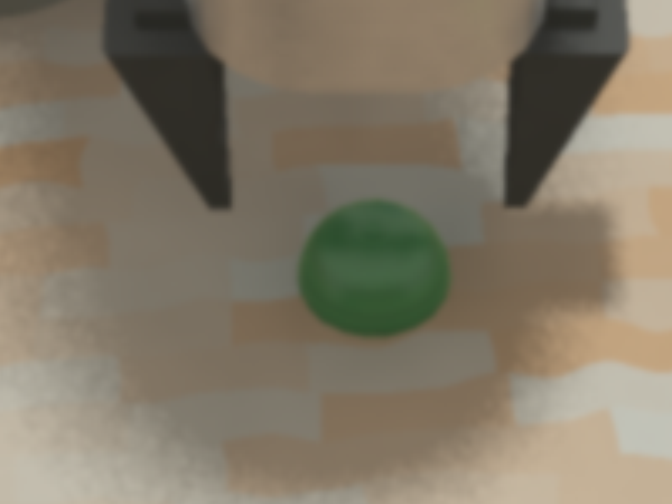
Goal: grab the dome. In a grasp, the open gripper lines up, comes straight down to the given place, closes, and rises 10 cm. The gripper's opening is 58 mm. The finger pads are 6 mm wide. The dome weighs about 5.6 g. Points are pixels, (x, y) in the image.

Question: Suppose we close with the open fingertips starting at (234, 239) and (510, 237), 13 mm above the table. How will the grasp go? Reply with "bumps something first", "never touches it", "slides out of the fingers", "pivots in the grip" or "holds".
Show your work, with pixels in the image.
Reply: Way in: clear.
The fingers overlap it by 4 mm from their tips.
They meet a corner or a slope.
That's too steep for friction to hold.
Answer: slides out of the fingers
